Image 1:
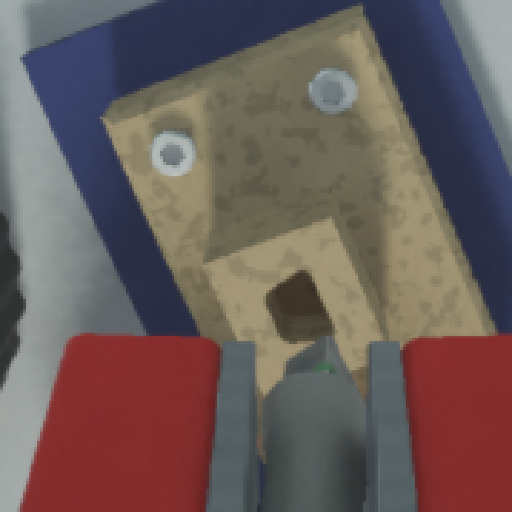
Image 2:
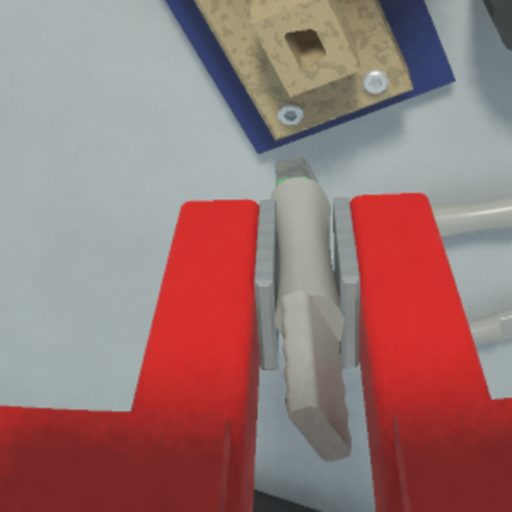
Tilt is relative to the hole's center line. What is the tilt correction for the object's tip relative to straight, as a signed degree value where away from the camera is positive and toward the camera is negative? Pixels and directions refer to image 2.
-4.6°
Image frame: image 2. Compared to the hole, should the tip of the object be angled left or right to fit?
Right.
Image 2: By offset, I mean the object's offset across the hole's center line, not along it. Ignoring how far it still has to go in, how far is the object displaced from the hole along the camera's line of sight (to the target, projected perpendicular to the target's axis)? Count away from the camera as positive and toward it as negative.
+5 mm
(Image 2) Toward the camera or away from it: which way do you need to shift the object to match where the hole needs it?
Toward
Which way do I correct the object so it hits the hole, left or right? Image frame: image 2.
right
